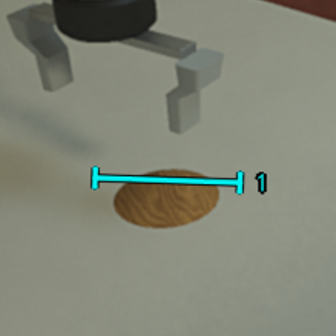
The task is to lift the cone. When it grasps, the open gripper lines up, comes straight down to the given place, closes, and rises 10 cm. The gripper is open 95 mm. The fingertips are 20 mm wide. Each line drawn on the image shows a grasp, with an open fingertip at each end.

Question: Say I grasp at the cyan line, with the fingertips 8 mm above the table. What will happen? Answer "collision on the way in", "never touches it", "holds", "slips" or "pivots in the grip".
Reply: slips
